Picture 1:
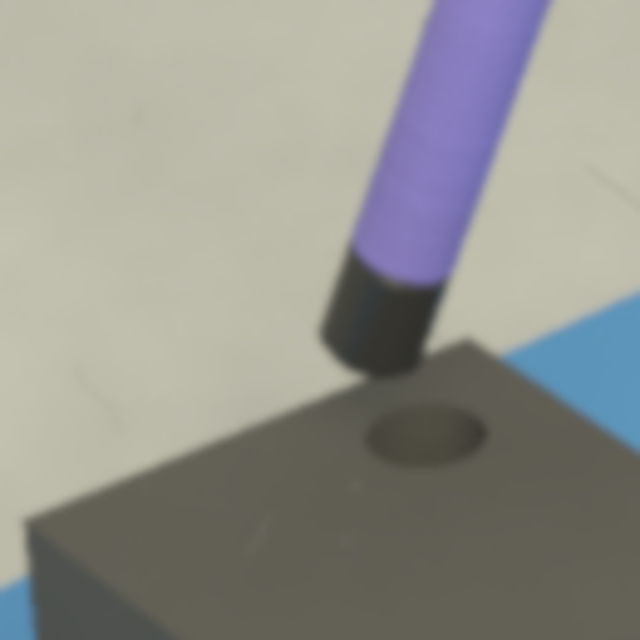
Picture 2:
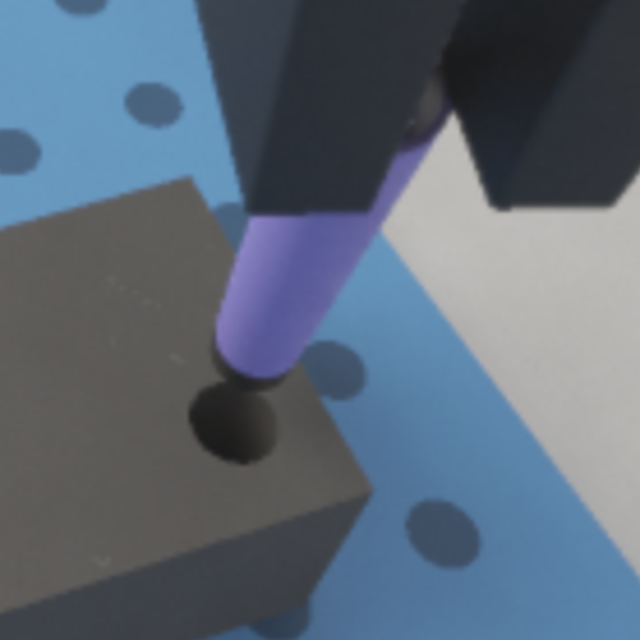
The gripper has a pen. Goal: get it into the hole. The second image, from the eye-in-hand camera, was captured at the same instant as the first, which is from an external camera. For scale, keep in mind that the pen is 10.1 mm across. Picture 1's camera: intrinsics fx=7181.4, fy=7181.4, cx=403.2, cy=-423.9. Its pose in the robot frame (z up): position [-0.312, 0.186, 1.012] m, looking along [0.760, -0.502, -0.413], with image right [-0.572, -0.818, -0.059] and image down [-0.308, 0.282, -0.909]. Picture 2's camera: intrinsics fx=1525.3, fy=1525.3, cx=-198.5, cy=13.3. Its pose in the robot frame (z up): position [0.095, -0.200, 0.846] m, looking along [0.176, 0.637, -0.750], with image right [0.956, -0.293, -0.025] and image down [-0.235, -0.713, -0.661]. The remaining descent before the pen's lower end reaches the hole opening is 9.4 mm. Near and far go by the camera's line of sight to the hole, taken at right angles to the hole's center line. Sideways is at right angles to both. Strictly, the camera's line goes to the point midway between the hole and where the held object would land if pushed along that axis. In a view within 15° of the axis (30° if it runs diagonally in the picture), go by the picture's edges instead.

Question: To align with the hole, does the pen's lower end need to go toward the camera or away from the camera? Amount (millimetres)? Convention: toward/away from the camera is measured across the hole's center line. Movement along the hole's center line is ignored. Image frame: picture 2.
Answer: Toward, 5 mm
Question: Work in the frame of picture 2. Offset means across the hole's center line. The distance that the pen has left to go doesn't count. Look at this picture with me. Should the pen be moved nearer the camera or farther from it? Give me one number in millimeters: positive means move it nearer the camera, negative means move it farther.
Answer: +5 mm
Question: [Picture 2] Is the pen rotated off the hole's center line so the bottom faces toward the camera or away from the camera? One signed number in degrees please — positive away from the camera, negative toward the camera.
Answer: +20.2
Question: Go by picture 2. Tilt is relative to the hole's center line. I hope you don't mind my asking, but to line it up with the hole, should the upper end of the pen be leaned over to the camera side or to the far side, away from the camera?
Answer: Far side
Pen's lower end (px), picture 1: [367, 353]
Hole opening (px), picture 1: [426, 435]
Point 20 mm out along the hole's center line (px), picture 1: [413, 248]
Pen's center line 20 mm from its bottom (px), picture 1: [429, 177]
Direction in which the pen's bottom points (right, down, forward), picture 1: [-0.29, 0.85, 0.45]
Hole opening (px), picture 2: [234, 422]
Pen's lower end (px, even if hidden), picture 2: [251, 352]
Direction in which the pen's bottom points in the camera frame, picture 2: [0.18, 0.39, 0.90]
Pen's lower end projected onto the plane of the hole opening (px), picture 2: [237, 388]
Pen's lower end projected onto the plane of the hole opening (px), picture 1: [373, 440]
